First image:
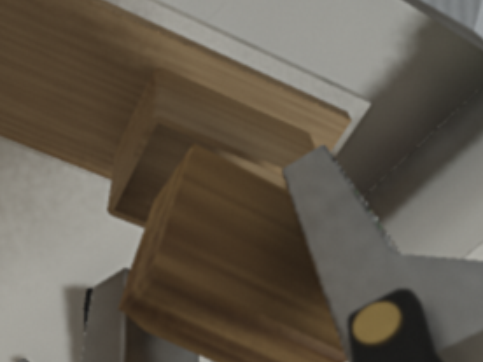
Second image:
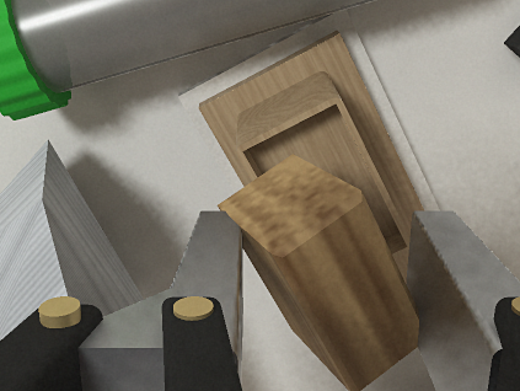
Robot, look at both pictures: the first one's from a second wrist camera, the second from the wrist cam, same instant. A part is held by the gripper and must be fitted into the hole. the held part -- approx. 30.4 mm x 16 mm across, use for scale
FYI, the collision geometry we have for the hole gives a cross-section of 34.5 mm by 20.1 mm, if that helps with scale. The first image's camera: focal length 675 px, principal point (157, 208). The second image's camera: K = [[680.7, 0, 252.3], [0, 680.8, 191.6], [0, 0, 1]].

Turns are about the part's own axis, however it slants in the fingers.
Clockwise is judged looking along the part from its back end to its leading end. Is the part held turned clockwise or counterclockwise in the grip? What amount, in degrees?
Counterclockwise, 29 degrees

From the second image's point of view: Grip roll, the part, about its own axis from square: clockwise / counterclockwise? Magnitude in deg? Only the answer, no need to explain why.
Counterclockwise, 29 degrees

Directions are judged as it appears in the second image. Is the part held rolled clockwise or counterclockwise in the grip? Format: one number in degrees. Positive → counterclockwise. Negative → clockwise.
29

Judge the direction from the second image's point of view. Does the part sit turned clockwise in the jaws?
No
